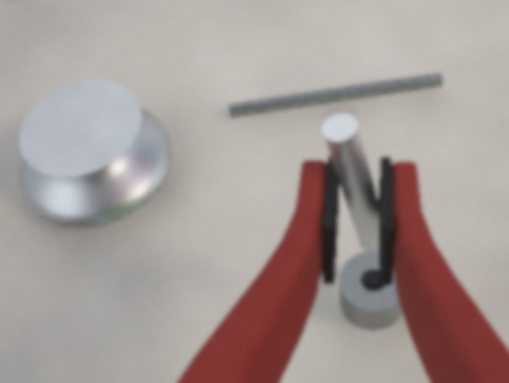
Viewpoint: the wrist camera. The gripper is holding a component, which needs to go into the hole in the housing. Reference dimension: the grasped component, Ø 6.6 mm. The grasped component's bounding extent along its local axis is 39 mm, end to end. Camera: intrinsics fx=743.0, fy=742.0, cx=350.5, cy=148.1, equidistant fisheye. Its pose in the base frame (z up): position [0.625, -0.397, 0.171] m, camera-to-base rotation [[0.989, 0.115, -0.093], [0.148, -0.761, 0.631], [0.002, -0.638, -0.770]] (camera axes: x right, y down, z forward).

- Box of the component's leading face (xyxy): [359, 227, 388, 252]
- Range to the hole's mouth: 19.3 cm
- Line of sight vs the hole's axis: 29.5°
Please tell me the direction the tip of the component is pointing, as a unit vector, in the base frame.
[0.18, 0.04, -0.98]
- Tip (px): (373, 239)
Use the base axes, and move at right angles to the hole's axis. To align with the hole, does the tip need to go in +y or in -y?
+y
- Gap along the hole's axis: 26.7 mm
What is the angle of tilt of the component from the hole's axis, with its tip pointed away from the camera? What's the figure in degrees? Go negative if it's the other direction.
1.2
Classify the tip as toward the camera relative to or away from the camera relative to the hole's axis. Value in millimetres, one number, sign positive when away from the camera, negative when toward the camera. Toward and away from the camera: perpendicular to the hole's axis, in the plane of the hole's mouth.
-4.6
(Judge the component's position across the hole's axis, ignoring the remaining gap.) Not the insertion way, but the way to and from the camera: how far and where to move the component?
4.6 mm farther from the camera
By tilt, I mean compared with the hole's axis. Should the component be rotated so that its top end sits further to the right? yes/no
yes
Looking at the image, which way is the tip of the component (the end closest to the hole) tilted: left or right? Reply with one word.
right
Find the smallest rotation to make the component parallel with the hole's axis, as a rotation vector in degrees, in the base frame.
[-2, 10, 0]
